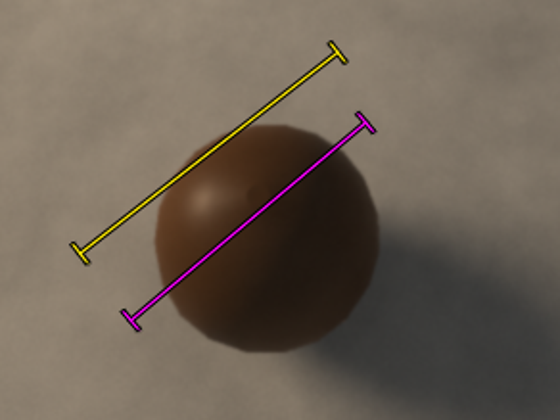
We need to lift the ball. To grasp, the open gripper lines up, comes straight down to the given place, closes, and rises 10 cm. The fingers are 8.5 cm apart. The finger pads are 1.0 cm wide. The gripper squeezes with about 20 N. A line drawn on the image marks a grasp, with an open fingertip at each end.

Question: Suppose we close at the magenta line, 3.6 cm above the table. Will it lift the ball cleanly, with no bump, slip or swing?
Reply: Yes.
